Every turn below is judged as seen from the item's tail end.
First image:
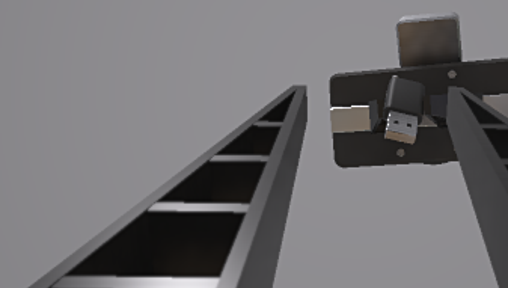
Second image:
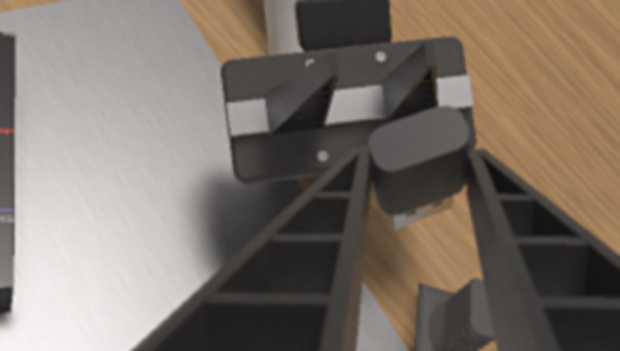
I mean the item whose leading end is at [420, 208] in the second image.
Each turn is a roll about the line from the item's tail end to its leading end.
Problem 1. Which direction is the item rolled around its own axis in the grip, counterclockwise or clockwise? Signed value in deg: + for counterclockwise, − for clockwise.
21

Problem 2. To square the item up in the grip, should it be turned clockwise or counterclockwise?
clockwise
